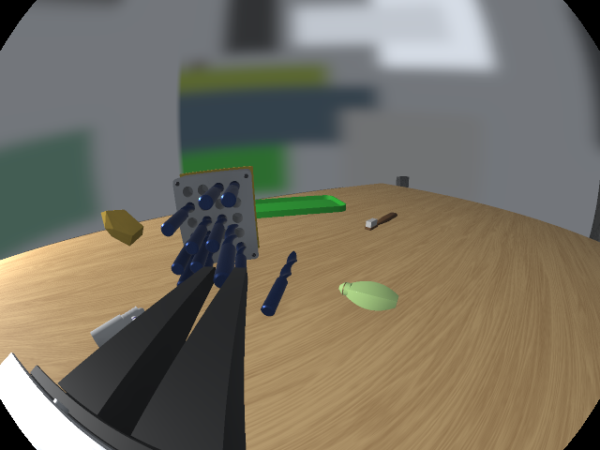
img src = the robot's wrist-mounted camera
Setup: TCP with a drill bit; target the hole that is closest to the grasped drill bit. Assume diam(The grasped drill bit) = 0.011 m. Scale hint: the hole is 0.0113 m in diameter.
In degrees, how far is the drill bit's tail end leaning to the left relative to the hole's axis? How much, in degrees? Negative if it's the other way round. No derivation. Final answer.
0

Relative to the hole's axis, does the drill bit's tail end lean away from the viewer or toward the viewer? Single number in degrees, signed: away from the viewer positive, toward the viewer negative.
0
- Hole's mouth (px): (237, 217)
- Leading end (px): (232, 226)
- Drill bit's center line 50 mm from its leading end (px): (228, 248)
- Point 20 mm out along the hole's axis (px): (236, 223)
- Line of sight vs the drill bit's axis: 19°
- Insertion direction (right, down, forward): [-0.23, -0.30, 0.92]

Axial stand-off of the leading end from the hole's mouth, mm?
Can't tell exactly at this size: about 14 to 38 mm. A closer look would help.
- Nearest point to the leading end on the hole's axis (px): (236, 224)
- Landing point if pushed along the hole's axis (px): (234, 219)
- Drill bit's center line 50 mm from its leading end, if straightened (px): (229, 247)
